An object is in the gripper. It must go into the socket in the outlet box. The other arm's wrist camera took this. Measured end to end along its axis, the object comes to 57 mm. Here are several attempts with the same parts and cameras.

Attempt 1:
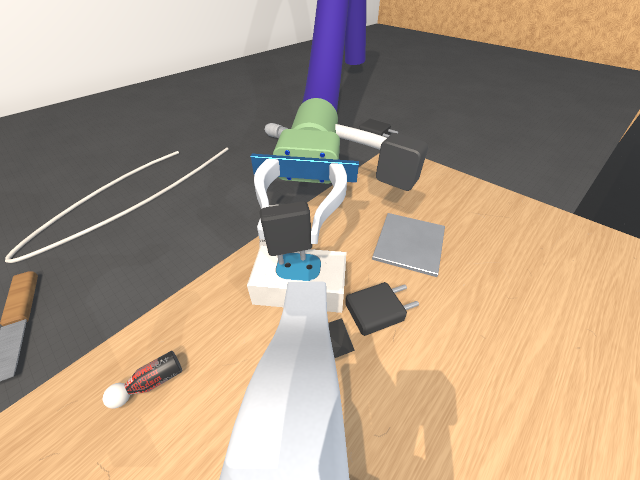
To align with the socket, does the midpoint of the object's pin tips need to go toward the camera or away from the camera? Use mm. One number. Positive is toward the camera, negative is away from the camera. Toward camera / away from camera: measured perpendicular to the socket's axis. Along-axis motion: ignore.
+1

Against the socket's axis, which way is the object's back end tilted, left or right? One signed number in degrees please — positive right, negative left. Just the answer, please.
-2
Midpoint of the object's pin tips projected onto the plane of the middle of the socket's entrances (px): [292, 265]

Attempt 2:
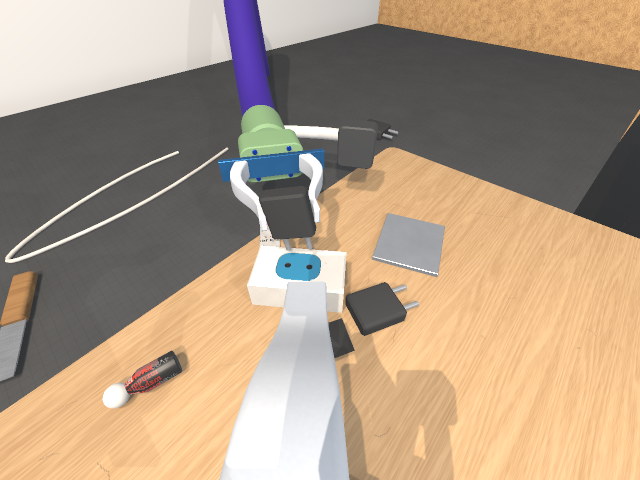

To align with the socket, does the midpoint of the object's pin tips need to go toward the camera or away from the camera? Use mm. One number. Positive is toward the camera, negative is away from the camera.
+9

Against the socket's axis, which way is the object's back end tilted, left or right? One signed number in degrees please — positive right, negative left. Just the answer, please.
-10
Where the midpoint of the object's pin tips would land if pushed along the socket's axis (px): [300, 258]

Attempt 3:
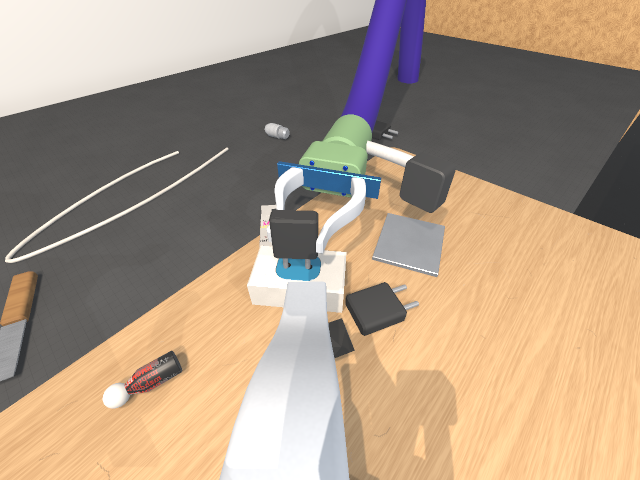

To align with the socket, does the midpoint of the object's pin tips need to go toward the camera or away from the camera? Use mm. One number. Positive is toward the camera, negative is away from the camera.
-2

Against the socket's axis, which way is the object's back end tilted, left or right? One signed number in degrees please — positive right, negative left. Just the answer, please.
+1
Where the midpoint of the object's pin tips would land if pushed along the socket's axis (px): [296, 267]

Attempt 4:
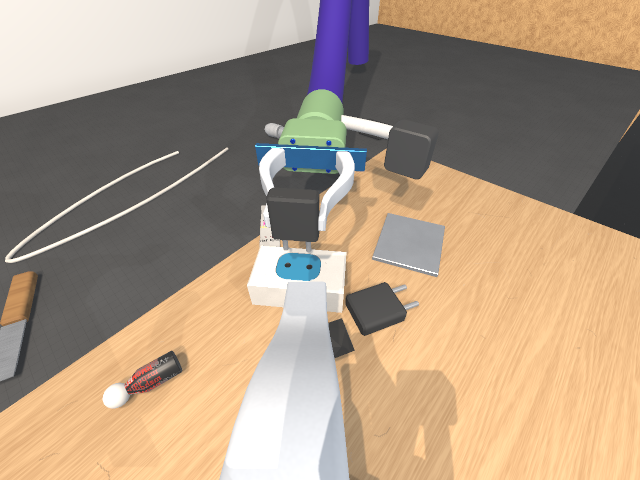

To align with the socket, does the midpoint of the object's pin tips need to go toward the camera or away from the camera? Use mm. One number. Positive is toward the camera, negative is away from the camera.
0

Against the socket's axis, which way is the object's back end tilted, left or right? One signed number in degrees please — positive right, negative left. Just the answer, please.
0
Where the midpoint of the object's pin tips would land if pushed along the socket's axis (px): [298, 265]

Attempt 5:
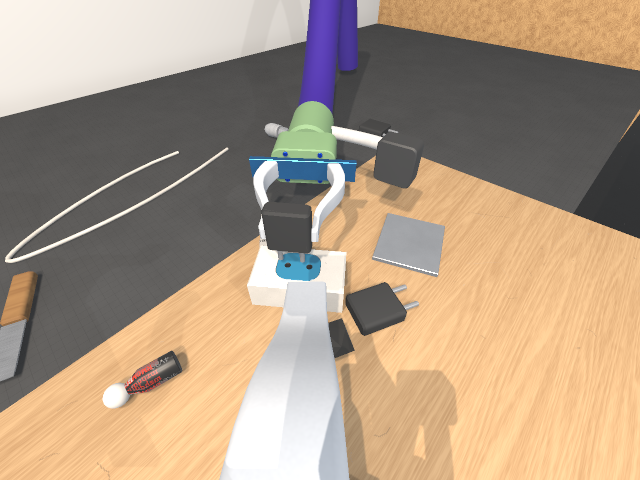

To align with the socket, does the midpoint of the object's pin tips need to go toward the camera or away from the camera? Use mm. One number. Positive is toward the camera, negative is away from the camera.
+3

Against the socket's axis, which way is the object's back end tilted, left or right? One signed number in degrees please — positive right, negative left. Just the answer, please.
0
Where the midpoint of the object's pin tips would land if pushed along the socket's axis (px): [292, 264]

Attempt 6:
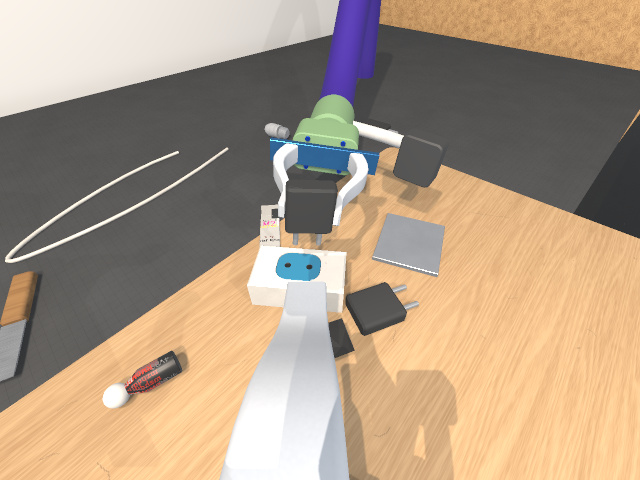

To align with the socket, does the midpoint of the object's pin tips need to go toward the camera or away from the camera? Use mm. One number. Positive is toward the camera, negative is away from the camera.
+2

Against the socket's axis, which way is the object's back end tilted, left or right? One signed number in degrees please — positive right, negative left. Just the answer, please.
+6
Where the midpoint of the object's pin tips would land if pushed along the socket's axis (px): [307, 263]

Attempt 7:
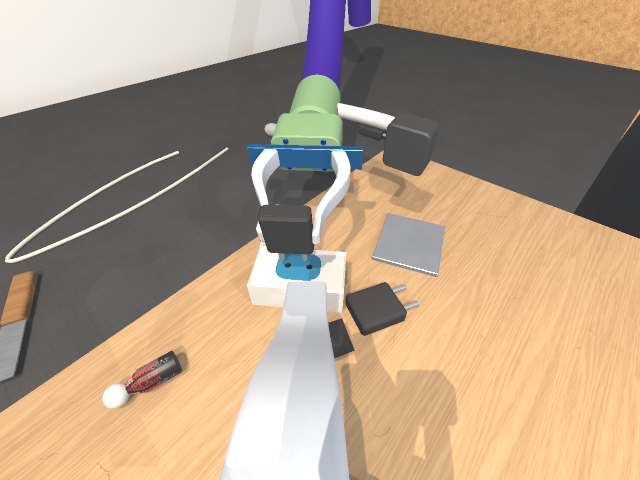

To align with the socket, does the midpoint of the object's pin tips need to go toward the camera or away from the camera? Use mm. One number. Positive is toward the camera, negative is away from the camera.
-5

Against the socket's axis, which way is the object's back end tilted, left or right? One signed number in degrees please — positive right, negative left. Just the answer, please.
-3
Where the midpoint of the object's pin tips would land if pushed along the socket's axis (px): [294, 270]

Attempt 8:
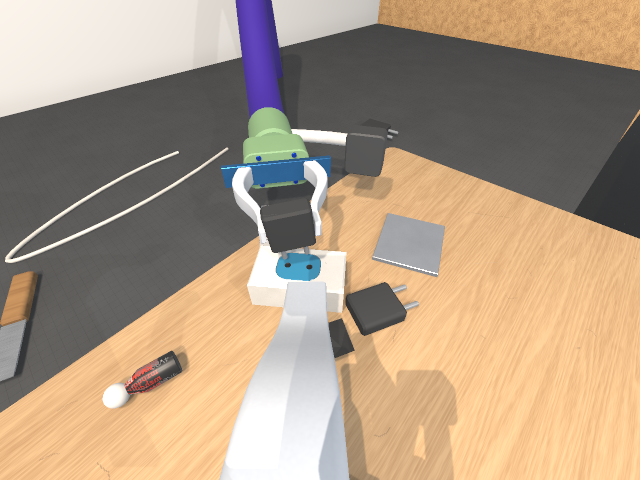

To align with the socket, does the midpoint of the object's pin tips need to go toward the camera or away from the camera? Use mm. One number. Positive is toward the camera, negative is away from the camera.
+2

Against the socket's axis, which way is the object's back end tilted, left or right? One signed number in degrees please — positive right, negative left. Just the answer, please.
-5
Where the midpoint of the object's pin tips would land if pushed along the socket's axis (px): [296, 264]
